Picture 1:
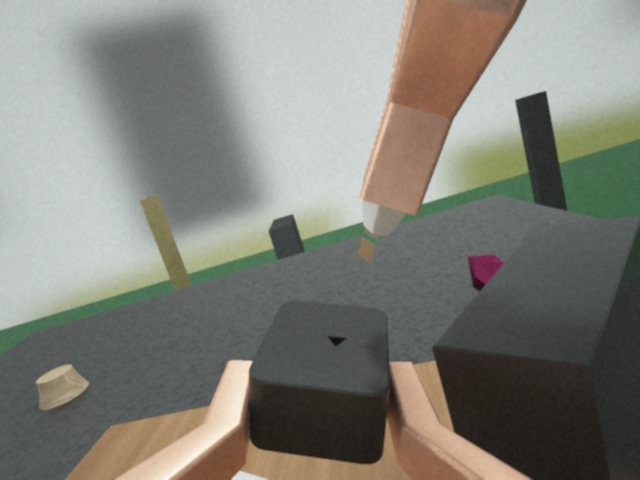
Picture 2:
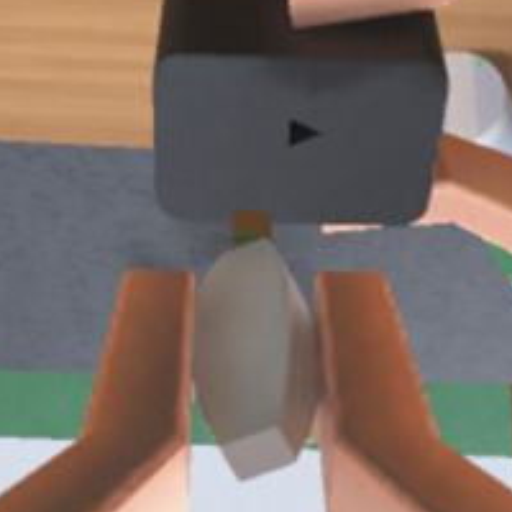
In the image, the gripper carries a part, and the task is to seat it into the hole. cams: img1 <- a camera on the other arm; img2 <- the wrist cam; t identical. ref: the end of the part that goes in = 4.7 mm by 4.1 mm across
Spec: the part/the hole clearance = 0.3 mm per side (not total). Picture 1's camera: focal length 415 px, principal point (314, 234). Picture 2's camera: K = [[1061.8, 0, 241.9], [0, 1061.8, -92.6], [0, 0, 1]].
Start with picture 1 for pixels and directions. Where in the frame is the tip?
(366, 257)
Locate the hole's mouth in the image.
(336, 340)
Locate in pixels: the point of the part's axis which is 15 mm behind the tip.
(383, 206)
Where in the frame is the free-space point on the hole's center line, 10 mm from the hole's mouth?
(338, 307)
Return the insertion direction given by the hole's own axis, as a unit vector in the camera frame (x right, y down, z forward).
[-0.03, 0.95, 0.30]
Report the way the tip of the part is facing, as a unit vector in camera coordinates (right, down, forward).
[-0.24, 0.91, 0.35]
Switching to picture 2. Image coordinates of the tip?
(250, 218)
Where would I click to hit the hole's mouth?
(300, 133)
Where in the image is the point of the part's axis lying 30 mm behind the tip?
(256, 404)
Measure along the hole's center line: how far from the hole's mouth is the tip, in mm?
22.0 mm
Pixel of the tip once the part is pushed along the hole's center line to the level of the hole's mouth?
(252, 98)
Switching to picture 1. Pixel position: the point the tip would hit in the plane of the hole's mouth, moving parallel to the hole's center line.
(361, 329)
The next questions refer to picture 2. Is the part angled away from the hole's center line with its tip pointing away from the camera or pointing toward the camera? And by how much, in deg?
away, 12.7°
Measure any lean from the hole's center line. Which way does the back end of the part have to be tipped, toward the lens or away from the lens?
Away from the lens
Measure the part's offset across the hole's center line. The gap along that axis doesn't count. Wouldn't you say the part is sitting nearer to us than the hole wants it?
Yes
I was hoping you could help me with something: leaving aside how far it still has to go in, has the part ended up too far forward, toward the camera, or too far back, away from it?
forward
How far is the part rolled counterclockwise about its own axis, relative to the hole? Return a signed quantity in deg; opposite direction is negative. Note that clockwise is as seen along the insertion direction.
25.4
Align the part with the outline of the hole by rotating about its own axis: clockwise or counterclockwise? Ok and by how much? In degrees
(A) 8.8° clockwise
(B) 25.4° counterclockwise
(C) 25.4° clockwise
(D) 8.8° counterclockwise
C
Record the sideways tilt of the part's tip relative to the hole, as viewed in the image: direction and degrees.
Left, 2.0°
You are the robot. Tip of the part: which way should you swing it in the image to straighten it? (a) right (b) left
a
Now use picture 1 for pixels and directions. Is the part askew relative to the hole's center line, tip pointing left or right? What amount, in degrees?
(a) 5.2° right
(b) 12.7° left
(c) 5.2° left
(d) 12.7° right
b
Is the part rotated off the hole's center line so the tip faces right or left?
left
